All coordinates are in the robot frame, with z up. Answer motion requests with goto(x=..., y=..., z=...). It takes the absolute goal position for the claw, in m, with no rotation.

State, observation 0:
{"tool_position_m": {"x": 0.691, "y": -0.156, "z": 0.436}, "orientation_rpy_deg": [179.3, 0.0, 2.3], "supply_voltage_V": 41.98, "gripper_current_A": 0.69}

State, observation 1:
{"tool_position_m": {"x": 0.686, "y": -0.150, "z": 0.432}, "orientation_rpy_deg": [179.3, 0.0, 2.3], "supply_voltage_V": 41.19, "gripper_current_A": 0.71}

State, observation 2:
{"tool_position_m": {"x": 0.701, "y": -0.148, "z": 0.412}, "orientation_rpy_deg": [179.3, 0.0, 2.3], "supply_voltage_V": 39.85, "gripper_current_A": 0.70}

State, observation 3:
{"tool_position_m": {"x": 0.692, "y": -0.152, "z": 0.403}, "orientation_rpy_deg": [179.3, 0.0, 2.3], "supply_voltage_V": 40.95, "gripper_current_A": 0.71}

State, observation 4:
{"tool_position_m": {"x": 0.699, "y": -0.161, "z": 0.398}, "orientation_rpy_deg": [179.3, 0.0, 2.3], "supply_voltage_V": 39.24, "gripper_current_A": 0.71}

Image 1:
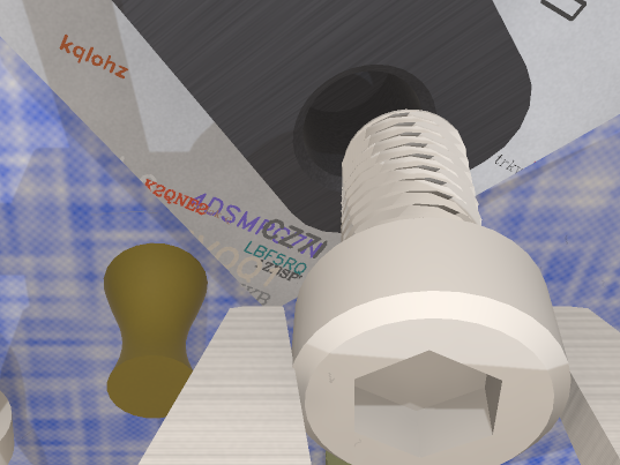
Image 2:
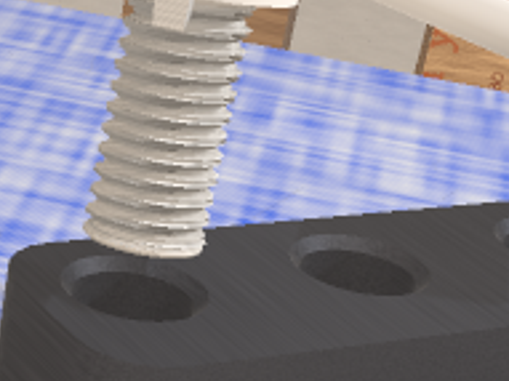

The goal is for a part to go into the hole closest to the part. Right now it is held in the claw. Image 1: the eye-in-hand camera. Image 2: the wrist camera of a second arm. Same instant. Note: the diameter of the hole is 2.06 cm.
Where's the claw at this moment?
{"x": 0.699, "y": -0.161, "z": 0.398}

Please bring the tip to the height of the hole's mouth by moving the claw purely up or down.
goto(x=0.699, y=-0.161, z=0.388)
